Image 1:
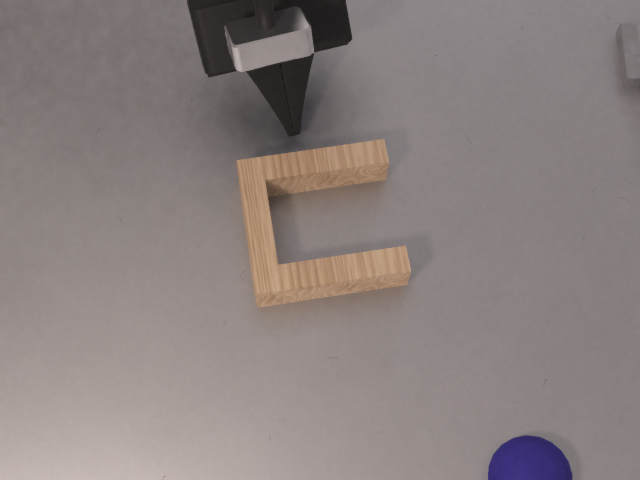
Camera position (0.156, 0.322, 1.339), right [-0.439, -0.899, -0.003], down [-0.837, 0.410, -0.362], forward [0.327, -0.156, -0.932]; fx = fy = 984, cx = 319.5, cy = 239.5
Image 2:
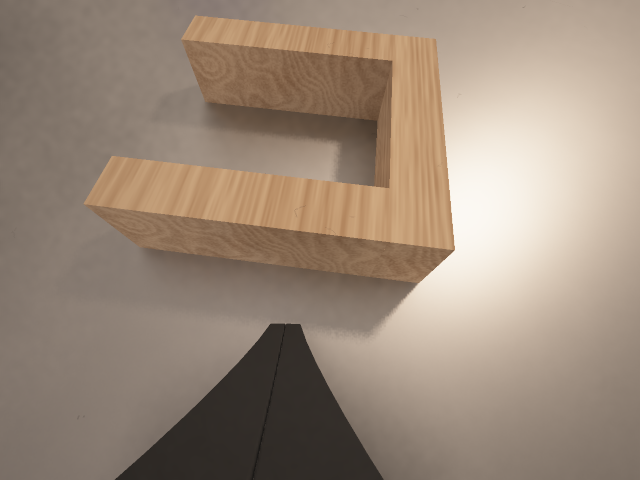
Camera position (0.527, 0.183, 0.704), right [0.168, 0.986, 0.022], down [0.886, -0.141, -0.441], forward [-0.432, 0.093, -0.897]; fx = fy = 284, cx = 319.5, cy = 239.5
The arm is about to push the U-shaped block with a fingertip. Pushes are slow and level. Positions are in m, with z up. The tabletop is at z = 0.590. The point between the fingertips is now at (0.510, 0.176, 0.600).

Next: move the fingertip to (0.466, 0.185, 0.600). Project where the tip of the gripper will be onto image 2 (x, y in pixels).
(295, 220)

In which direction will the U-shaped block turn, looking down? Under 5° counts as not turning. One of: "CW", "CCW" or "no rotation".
no rotation
